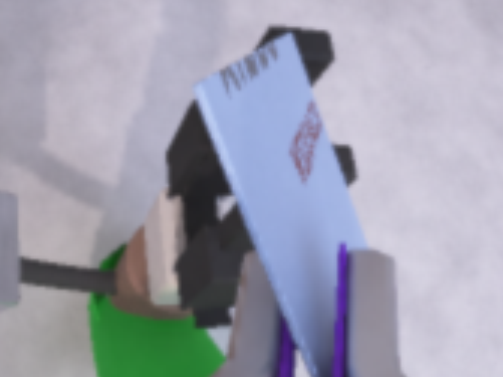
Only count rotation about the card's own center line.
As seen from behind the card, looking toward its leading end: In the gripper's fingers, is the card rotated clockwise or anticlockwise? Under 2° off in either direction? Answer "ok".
anticlockwise
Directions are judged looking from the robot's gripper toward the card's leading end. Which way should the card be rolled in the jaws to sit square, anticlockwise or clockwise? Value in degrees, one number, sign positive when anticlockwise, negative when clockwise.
-20
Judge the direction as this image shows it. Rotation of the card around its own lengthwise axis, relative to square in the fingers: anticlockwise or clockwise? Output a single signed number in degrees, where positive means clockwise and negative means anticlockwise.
-20
